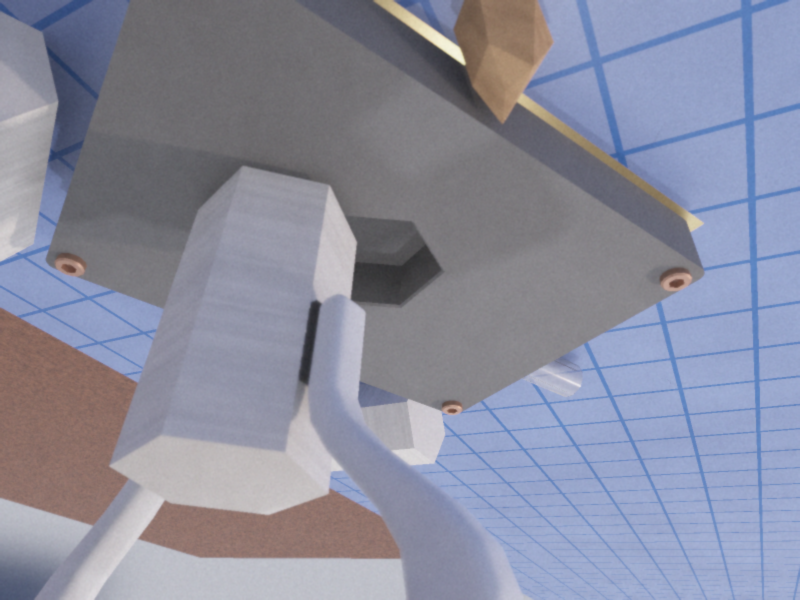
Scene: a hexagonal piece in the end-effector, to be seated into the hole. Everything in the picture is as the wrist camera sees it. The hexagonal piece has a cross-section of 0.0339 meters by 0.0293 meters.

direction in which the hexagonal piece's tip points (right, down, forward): [0.04, -0.79, 0.61]
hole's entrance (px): (368, 265)

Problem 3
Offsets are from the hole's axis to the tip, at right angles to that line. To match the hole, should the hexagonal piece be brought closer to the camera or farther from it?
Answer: Farther

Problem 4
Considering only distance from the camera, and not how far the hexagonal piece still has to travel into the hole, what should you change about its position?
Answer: Move it farther from the camera

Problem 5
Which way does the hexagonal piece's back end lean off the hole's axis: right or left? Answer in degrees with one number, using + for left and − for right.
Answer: 0

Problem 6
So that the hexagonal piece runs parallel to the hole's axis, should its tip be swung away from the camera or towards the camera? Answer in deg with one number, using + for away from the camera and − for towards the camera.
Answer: 0
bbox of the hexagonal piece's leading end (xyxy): [203, 168, 353, 273]
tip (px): (279, 226)
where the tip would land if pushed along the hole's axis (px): (281, 219)

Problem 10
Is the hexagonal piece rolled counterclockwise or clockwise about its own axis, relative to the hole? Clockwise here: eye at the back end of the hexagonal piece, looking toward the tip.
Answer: clockwise

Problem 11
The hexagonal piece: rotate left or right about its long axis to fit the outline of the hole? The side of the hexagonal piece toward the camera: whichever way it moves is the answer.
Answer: left
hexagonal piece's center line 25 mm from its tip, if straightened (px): (258, 321)
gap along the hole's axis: 2.2 mm
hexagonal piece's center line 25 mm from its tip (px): (258, 321)
